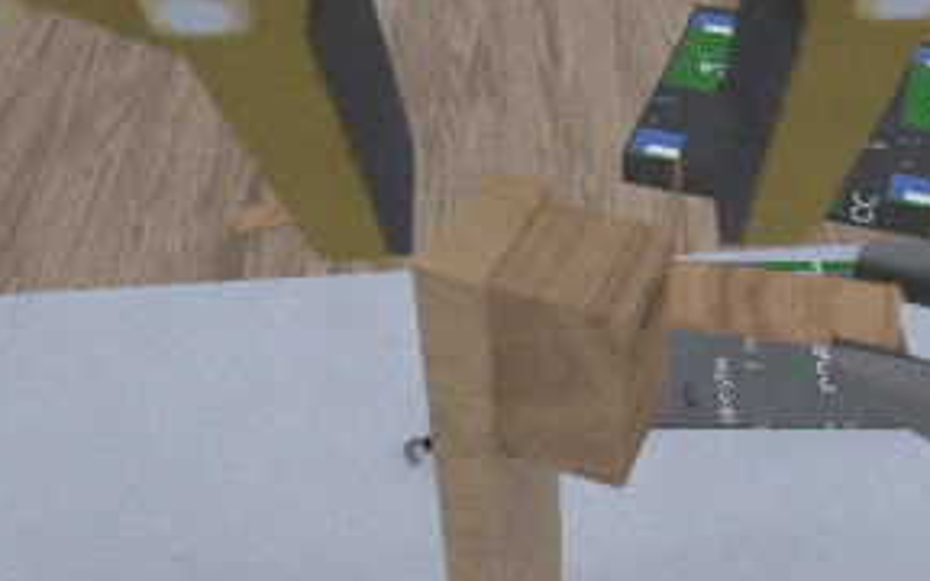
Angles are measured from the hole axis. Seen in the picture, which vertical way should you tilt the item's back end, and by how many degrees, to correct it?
Down, 7°

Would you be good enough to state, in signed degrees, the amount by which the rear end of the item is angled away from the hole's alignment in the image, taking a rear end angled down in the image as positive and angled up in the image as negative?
-7°

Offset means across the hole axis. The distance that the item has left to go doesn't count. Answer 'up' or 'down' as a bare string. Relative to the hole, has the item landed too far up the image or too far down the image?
up

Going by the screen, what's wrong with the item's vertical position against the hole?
It's high

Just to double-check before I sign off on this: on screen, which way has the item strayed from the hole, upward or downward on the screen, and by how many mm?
Upward, 3 mm

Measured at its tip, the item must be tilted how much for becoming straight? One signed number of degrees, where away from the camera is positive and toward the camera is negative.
+8°

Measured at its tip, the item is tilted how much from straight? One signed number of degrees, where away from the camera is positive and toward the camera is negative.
-8°

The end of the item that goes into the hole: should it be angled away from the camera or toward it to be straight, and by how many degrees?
Away from the camera, 8°

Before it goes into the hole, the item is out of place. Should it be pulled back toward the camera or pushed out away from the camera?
Pushed out

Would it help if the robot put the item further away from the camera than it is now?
Yes

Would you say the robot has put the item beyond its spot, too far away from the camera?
No
